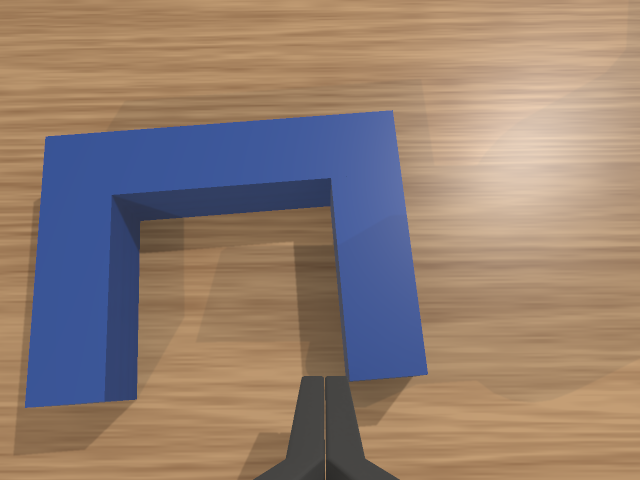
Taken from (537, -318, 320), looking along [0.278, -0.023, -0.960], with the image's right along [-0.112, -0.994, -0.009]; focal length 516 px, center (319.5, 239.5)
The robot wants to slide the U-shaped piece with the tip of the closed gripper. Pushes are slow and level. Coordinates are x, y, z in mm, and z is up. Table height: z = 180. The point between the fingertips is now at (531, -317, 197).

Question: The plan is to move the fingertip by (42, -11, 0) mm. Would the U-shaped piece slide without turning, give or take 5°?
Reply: No

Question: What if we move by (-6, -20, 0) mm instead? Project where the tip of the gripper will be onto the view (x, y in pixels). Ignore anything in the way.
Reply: (414, 436)

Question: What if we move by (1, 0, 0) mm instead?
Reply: (325, 410)

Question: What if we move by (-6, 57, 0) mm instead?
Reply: (74, 474)
